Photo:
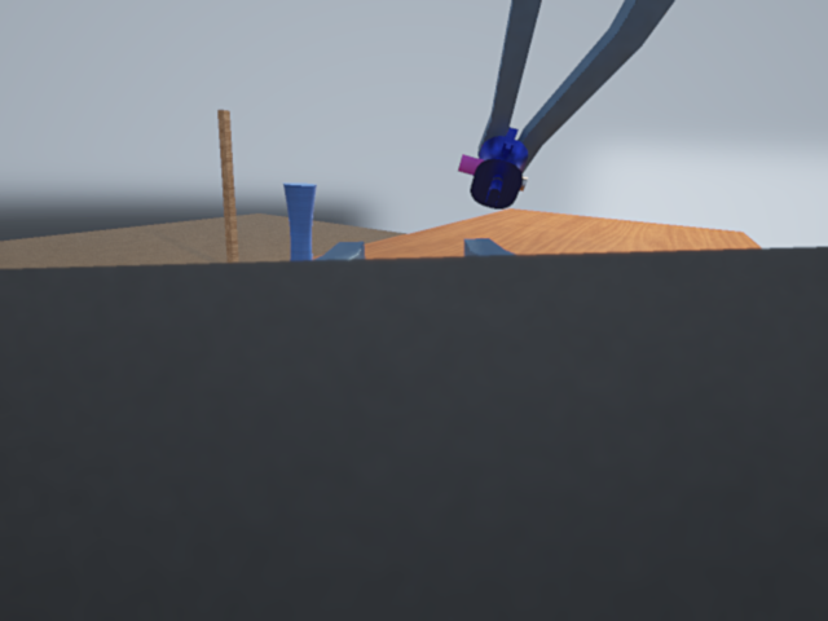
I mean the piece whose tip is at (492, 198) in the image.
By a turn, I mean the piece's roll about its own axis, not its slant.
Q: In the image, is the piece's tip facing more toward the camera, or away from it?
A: toward

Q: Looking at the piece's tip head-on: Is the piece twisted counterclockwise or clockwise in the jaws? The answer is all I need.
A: counterclockwise

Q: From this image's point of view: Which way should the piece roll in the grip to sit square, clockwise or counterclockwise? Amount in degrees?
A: clockwise, 10.7°
